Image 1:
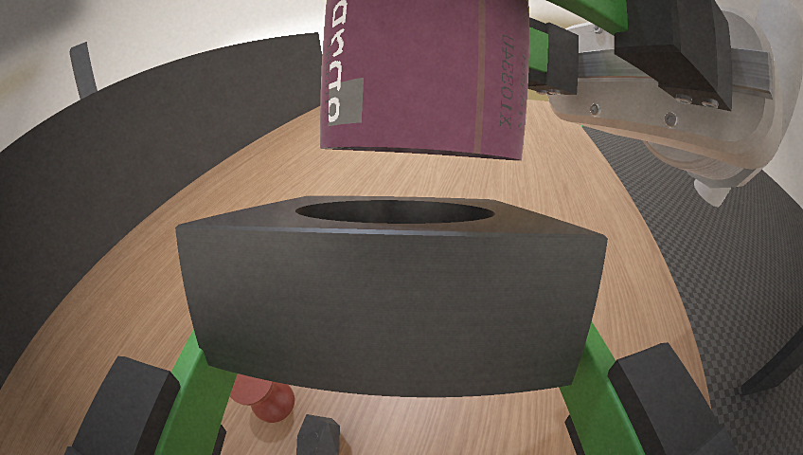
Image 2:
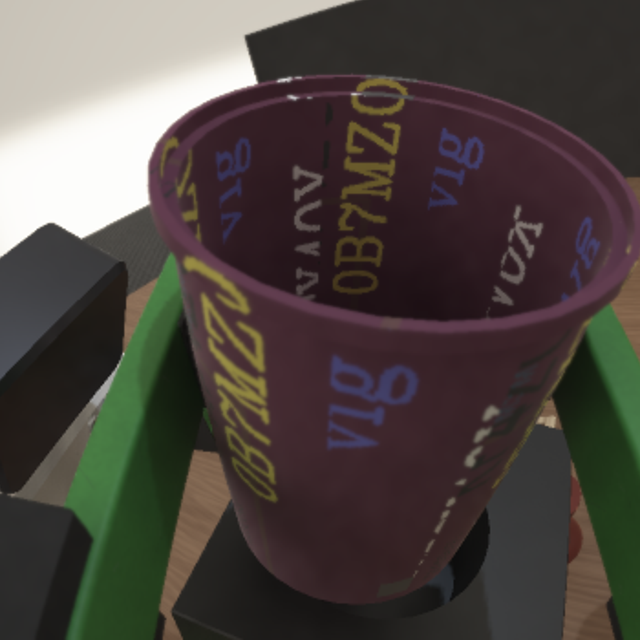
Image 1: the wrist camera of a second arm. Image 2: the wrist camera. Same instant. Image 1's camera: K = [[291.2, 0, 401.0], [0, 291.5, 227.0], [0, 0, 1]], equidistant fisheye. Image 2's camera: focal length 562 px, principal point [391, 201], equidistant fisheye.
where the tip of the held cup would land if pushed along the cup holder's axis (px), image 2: [343, 527]
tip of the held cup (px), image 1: [420, 152]
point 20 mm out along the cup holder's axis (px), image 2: [401, 461]
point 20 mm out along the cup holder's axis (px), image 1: [396, 119]
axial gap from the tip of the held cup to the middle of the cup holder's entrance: 12.1 mm
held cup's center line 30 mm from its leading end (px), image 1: [427, 16]
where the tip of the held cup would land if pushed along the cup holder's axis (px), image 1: [419, 211]
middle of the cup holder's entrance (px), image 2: [380, 515]
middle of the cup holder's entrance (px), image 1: [395, 207]
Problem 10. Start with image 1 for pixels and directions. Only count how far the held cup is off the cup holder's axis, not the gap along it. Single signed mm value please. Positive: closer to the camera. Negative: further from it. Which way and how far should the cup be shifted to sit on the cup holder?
-6.0
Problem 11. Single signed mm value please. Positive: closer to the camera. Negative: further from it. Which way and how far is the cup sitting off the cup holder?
6.0
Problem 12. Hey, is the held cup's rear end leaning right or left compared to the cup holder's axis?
right
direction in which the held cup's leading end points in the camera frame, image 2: [-0.12, 0.85, 0.51]
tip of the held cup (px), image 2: [352, 498]
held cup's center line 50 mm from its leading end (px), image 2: [385, 275]
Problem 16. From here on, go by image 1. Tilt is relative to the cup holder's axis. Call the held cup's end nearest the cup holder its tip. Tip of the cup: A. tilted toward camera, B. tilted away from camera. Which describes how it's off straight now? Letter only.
B
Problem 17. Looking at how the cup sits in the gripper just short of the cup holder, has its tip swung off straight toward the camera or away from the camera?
Its tip has swung 4° away from the camera.
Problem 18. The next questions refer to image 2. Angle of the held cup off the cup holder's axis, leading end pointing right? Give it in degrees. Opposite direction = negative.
4
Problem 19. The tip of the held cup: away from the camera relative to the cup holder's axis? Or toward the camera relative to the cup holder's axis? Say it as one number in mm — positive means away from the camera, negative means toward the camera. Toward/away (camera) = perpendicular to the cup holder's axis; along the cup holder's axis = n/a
-5.4
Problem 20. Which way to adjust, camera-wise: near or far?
Far.
